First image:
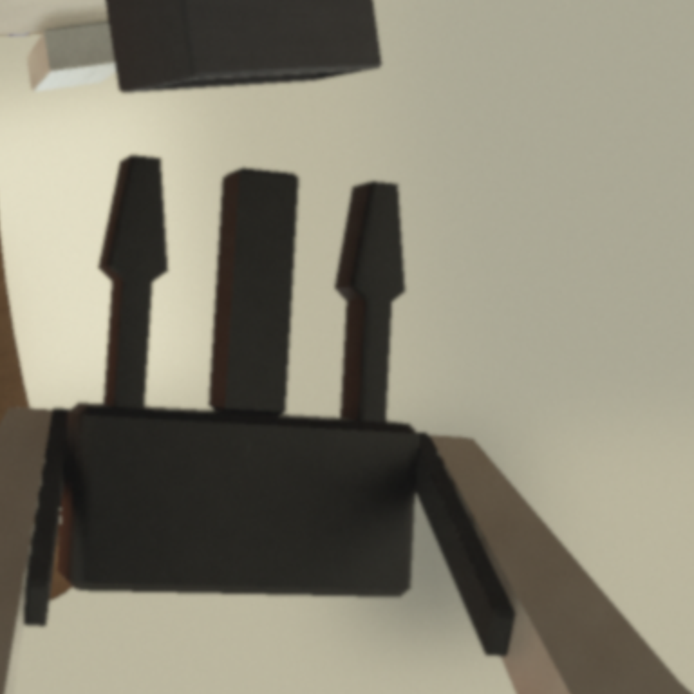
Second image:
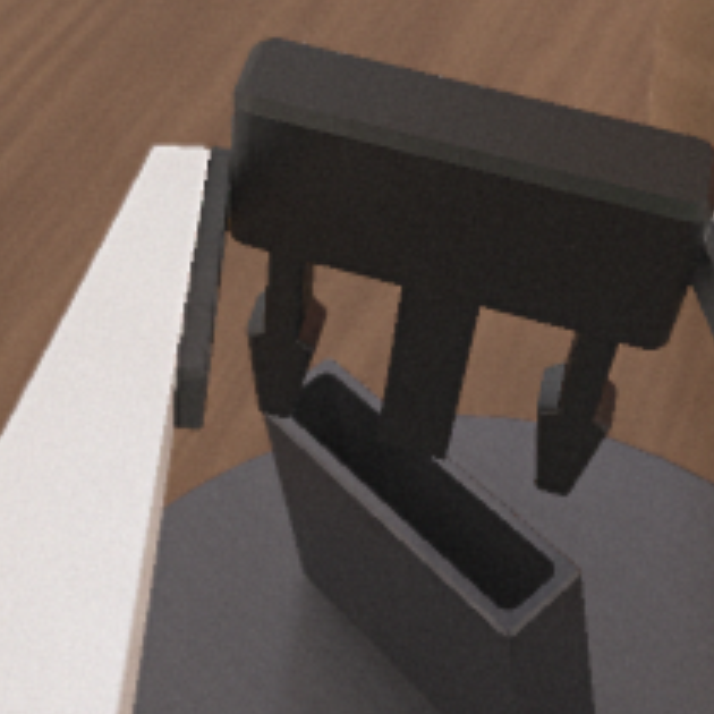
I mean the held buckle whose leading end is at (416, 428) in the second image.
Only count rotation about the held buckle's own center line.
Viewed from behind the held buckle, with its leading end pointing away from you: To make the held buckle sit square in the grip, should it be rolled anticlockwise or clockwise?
Anticlockwise

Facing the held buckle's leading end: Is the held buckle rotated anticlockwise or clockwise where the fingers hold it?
Anticlockwise

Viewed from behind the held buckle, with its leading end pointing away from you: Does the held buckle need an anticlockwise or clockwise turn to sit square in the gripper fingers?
Anticlockwise

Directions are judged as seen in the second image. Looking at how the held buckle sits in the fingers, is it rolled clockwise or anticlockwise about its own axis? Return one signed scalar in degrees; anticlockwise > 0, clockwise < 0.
-13
